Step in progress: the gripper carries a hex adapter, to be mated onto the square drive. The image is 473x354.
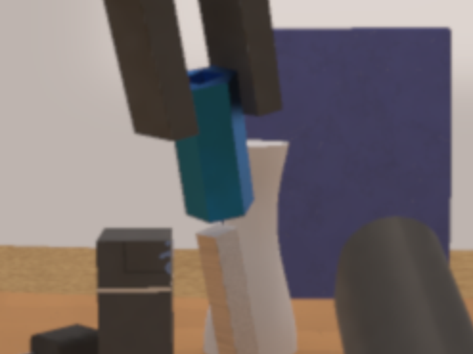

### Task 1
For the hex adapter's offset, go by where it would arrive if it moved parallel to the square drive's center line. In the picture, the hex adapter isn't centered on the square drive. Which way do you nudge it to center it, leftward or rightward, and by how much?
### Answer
Leftward, 2 mm
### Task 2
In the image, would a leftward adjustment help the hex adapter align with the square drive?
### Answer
Yes
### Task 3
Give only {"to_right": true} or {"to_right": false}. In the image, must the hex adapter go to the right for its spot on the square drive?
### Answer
{"to_right": false}
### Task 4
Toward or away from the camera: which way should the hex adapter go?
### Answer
Away from the camera
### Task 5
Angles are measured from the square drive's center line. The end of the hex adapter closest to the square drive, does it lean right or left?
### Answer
It leans left.
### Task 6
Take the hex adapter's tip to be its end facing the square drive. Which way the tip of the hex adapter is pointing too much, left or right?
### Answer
It points too much to the left.
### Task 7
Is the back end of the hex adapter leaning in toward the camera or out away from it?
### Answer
toward
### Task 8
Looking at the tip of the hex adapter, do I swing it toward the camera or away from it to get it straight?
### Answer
Toward
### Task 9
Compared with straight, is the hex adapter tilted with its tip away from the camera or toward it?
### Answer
It's tilted with its tip away from the camera.
